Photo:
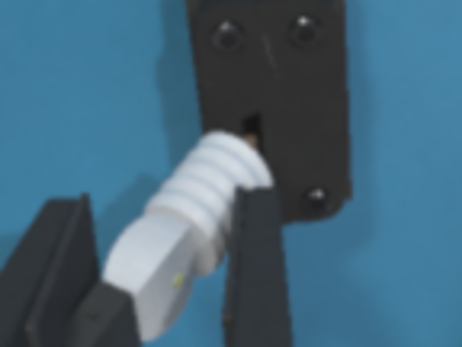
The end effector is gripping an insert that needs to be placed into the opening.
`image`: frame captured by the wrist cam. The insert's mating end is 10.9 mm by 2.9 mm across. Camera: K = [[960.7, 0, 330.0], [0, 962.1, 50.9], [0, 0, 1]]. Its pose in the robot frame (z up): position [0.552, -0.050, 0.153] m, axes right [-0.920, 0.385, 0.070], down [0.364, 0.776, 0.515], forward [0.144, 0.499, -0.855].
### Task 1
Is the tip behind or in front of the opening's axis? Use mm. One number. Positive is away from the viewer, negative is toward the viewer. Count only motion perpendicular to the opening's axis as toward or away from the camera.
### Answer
-5
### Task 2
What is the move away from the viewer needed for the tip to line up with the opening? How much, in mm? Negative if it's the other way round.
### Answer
5
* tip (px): (251, 149)
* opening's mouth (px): (253, 139)
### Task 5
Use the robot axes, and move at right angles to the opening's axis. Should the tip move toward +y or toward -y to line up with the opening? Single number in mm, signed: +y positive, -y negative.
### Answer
5
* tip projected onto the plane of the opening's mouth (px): (251, 115)
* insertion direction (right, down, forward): [-0.07, -0.51, 0.85]
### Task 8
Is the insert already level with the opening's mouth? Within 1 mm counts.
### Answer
no
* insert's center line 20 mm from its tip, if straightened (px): (251, 232)
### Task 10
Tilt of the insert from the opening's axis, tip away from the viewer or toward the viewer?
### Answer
toward
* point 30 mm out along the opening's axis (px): (253, 261)
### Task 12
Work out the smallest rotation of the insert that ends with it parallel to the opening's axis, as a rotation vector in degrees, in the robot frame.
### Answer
[-5, -31, 0]
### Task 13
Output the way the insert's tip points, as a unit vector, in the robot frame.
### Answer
[-0.51, 0.08, -0.86]
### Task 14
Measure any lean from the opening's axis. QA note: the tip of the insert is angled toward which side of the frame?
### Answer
Right
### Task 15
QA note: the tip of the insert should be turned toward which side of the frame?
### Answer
Left
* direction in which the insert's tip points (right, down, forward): [0.44, -0.56, 0.70]
